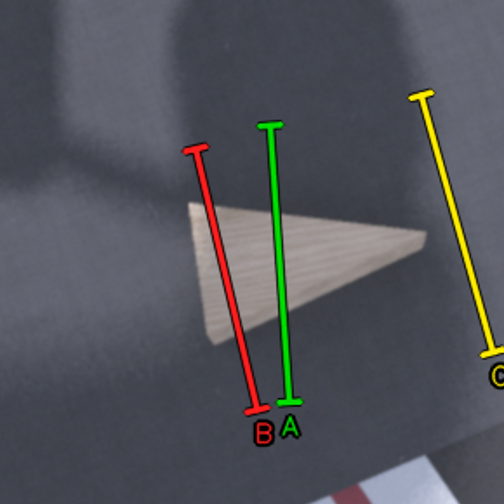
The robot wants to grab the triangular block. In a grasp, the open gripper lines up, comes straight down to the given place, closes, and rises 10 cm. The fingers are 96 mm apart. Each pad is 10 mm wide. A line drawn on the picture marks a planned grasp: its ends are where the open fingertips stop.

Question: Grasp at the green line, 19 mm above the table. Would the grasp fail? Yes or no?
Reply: No
